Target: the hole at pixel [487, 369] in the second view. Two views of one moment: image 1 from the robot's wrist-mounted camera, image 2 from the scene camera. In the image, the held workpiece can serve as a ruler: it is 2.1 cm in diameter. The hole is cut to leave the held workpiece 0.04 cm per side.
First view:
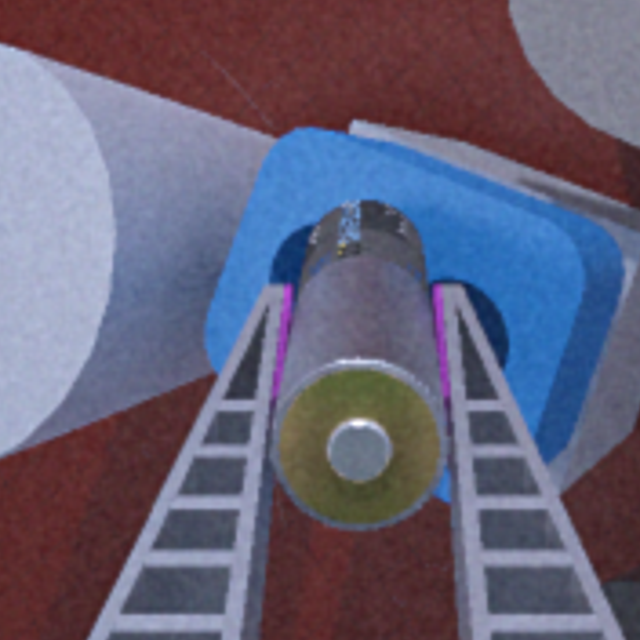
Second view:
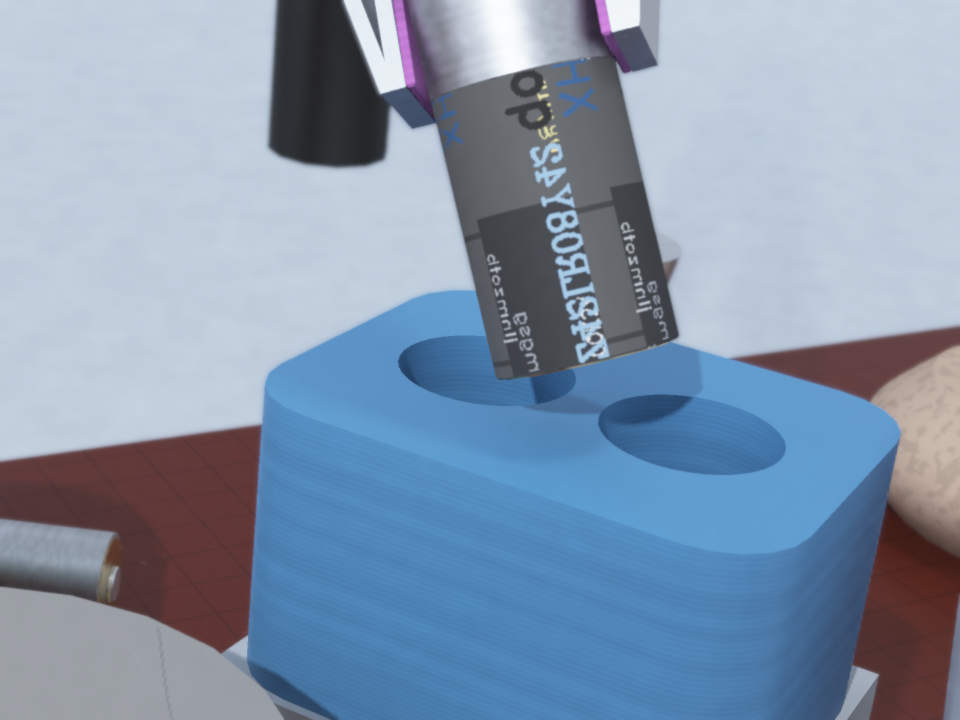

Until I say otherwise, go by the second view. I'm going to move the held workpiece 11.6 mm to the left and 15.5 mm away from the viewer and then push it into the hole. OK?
Not yet. Tilt the held workpiece's rear end 20° to the right and 19° toward the viewer, pivoting on its tip. Then make that move, and guide it straight in.
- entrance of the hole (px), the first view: x=449, y=341
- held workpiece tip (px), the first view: x=365, y=256
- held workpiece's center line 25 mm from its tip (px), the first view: x=363, y=308
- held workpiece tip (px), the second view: x=588, y=359
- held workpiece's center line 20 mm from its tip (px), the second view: x=547, y=184
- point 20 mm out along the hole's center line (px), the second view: x=505, y=212
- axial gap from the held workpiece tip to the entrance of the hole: 9.0 mm
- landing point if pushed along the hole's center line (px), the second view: x=578, y=433
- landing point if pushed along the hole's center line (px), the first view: x=384, y=255
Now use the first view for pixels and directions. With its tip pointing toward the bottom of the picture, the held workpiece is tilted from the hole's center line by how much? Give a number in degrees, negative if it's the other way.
-20
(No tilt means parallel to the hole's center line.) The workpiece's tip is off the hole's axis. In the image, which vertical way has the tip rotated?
Up
